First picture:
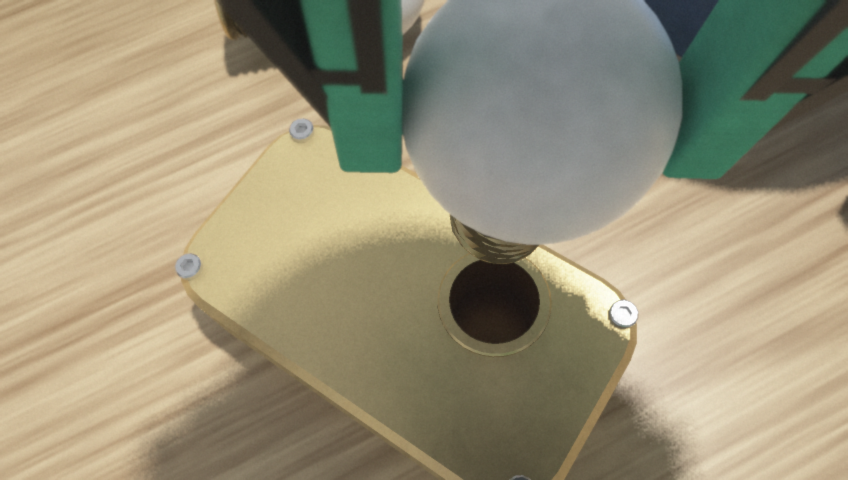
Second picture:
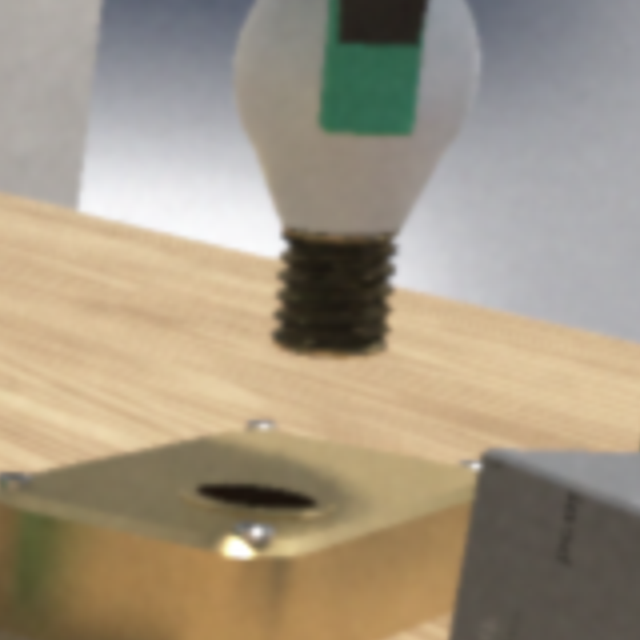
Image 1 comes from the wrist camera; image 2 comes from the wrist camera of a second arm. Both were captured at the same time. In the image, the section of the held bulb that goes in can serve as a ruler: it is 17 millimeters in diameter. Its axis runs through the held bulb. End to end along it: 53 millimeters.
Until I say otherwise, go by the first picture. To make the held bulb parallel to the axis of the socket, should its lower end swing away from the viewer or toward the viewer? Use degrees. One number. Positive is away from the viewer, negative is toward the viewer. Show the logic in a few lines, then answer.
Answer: If it were straight, the held bulb would be seen about 25° from end-on
It's seen about 22° from end-on
Its upper end leans 25 - 22 = 3° toward the viewer, so its lower end points away from the viewer
So: -3

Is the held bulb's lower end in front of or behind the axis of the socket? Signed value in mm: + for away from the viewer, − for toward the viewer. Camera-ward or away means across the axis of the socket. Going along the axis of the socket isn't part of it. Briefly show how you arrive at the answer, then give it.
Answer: The first picture: lower end at [498, 219], socket at [494, 299]
The second picture: lower end at [329, 347], socket at [256, 496]
Let g be the gap along the axis, d the offset away from the first picture's camera, and s the offset to the right in the first picture
s ≈ -1.0 mm
In the first picture it looks 13.7 mm out along the axis: 0.31 g + 0.95 d + 0.01 s = 13.7
In the second picture it looks 21.8 mm out along the axis: 0.98 g - 0.19 s = 21.8
Solving: g = 22.1 mm, d = 7.2 mm
So: 7.2

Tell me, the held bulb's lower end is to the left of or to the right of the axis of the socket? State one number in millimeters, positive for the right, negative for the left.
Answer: -1.0

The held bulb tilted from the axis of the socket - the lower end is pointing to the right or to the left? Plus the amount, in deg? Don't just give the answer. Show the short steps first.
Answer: Lower end at [498, 219]
50 mm back along its center line: [558, 41]
If it were straight, that would be at [522, 14]
The difference has a component of 39.6 px to the right
At about 9.91 px/mm, that's 39.6 / 9.91 = 4.0 mm
Its upper end leans asin(4.0 / 50) = 5° that way, so its lower end points to the left
So: Left, 5°

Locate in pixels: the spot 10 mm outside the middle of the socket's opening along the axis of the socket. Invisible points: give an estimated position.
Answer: [496, 282]

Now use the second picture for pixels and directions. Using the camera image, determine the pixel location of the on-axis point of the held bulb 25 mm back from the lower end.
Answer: [346, 163]

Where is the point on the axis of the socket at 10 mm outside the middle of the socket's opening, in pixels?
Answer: [266, 427]

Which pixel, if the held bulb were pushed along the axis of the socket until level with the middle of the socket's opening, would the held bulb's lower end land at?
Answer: [305, 500]

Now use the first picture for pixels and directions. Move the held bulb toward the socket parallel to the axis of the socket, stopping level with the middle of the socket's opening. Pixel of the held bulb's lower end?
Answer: [493, 265]
